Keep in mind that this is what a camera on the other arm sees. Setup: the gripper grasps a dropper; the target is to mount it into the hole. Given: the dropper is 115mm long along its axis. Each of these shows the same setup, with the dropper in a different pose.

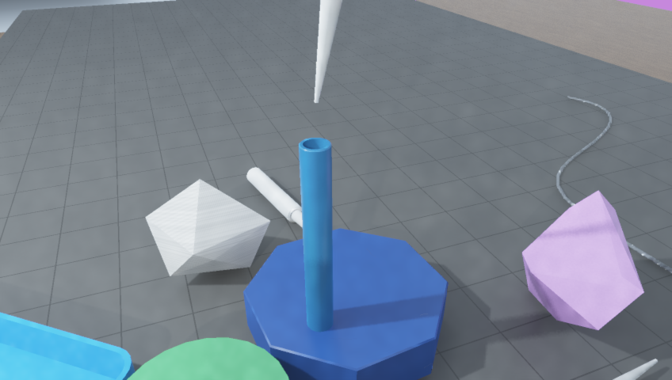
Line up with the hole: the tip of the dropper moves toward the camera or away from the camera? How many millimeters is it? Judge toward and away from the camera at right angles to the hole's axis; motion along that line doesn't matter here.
toward, 13 mm
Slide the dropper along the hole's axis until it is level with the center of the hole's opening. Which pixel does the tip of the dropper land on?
(317,129)

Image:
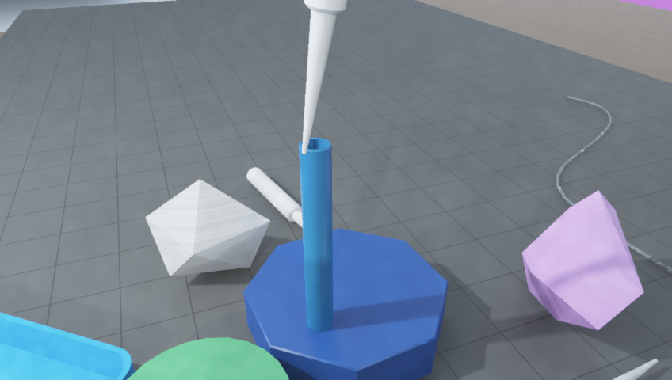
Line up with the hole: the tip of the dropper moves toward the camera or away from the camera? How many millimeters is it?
away, 9 mm
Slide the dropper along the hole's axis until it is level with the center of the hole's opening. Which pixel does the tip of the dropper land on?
(304,155)

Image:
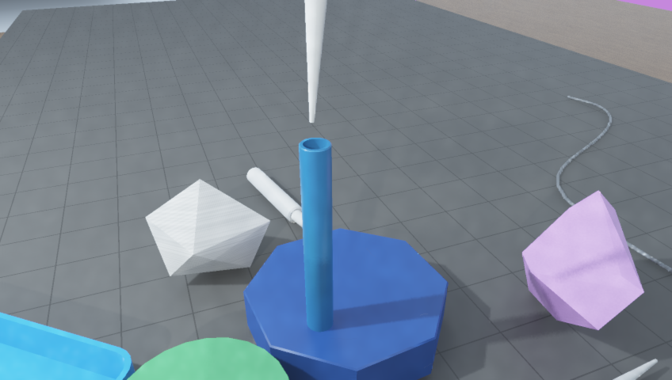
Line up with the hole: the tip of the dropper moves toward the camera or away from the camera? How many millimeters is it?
away, 8 mm
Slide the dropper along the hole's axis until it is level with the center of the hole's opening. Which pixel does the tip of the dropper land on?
(313,153)

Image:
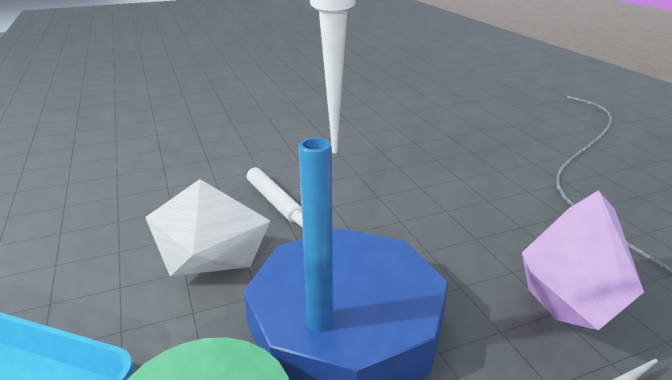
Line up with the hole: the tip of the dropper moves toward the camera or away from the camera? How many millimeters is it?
away, 14 mm
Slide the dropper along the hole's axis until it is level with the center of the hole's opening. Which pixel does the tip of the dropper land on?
(334,161)

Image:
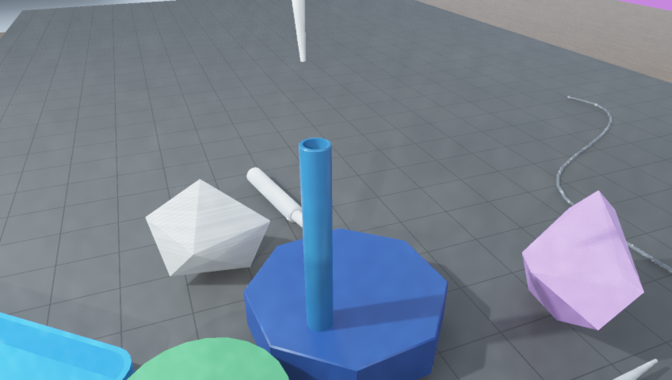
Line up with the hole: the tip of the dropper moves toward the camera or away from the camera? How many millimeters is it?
toward, 1 mm
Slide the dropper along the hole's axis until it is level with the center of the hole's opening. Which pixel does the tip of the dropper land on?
(306,143)
